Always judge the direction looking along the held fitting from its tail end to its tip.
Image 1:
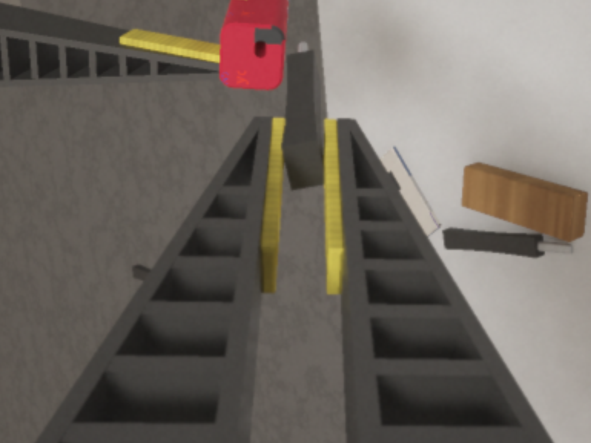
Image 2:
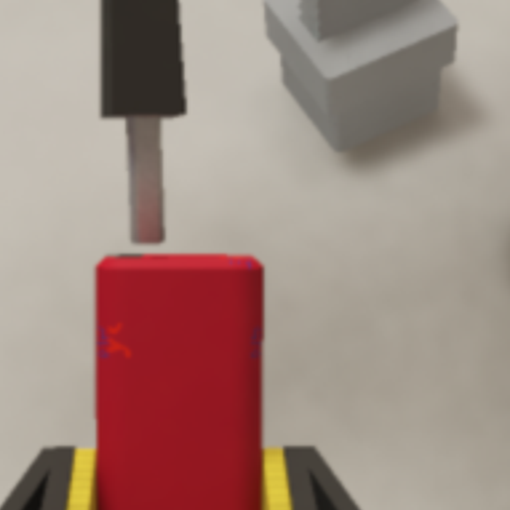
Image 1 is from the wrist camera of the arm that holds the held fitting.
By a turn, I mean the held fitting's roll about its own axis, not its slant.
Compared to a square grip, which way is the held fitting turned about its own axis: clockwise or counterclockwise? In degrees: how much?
13° counterclockwise

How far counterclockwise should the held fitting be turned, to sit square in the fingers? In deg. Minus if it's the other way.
-13
